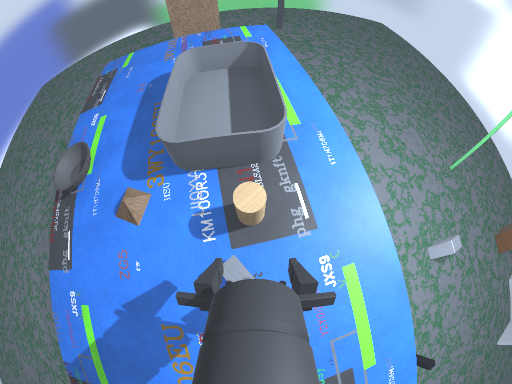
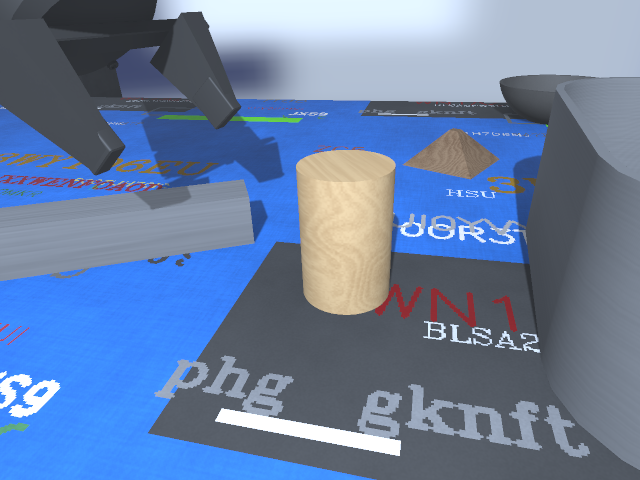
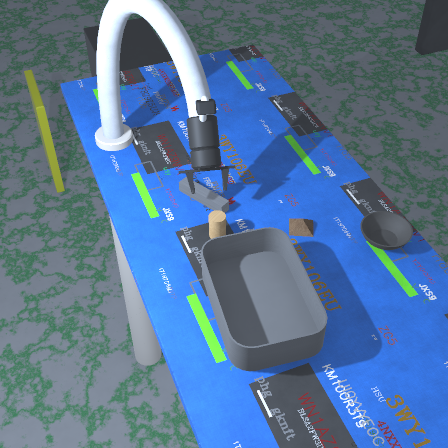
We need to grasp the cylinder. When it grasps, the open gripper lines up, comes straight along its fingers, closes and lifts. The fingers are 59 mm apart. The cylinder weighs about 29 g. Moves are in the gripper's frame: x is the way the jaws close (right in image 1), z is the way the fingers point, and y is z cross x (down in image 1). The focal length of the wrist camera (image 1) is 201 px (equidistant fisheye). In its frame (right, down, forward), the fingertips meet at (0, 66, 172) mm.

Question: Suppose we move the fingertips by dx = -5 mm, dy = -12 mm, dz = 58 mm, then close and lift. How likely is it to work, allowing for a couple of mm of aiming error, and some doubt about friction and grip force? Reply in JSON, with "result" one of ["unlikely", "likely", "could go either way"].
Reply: {"result": "unlikely"}
